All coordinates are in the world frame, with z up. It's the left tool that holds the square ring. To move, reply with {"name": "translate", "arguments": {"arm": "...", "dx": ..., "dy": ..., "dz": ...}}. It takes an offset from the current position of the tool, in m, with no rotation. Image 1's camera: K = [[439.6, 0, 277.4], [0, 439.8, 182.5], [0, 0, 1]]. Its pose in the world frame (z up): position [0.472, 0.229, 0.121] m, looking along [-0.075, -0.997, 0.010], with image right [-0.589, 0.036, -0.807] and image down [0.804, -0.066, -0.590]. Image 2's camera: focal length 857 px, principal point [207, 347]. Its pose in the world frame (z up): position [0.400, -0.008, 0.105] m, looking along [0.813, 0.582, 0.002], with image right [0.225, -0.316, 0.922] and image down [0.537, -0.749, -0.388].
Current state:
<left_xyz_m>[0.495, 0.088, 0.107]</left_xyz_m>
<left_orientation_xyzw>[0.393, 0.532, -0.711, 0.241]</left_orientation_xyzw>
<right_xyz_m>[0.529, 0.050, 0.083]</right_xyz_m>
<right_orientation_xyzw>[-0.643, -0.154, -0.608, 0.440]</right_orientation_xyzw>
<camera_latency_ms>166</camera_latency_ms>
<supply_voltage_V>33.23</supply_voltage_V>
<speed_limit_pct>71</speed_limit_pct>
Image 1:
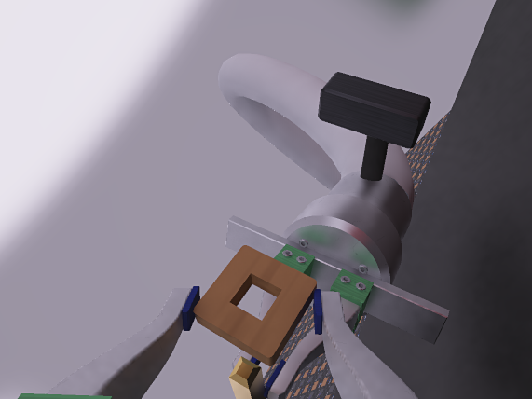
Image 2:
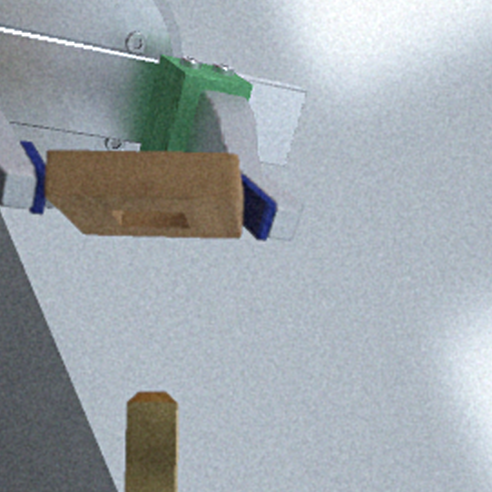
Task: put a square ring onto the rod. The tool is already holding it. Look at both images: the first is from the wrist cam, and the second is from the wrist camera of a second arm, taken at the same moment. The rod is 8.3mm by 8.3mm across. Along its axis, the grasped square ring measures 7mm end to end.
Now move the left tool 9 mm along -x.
{"name": "translate", "arguments": {"arm": "left", "dx": -0.009, "dy": 0.000, "dz": 0.000}}

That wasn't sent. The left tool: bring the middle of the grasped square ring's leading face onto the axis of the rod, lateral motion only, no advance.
{"name": "translate", "arguments": {"arm": "left", "dx": 0.011, "dy": 0.006, "dz": 0.000}}
